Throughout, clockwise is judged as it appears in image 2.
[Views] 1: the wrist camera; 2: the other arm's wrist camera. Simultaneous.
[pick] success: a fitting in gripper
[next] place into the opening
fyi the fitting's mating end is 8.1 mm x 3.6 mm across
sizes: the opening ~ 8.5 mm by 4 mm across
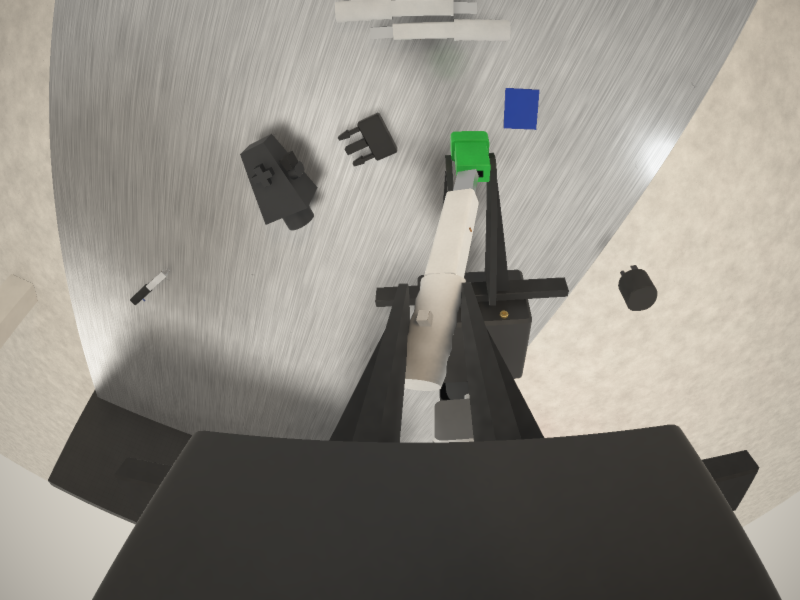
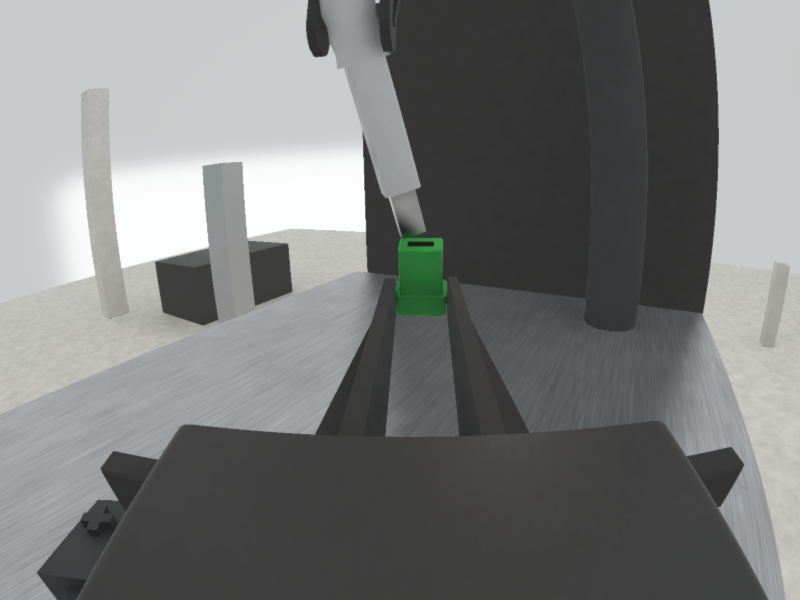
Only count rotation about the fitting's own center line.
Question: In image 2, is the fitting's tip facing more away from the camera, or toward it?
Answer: away
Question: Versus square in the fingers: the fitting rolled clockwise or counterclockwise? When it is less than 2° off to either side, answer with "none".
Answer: counterclockwise
